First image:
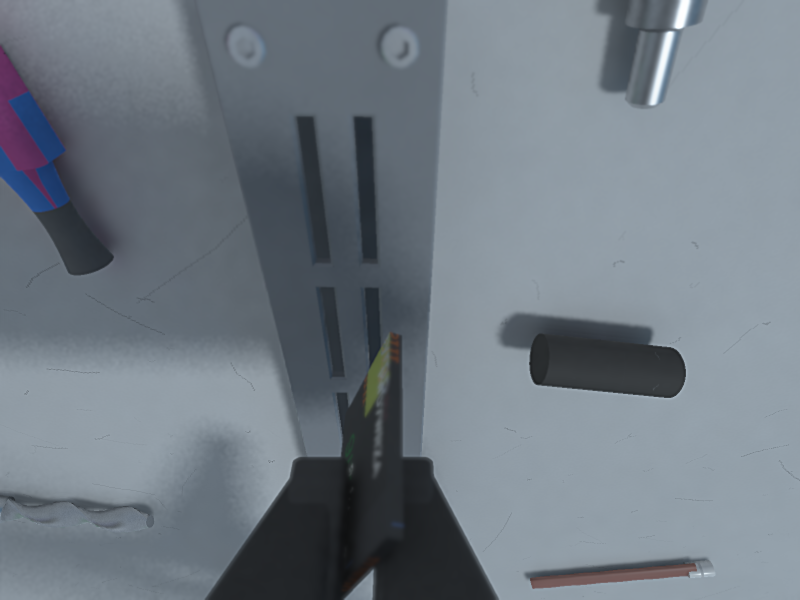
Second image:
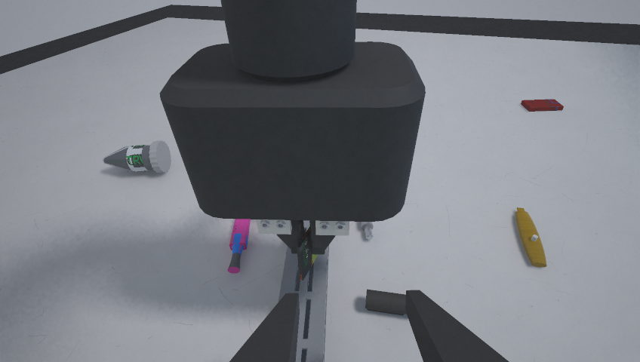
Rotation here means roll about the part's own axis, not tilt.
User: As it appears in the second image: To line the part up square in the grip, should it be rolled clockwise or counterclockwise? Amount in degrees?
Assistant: 22° counterclockwise

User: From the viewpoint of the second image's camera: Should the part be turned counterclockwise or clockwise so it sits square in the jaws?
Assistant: Counterclockwise

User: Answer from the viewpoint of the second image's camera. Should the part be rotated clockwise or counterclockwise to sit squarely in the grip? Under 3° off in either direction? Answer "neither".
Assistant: Counterclockwise

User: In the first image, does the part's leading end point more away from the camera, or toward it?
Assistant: Away

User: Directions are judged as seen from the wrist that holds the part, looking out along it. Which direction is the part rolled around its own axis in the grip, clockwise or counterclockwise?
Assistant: Clockwise
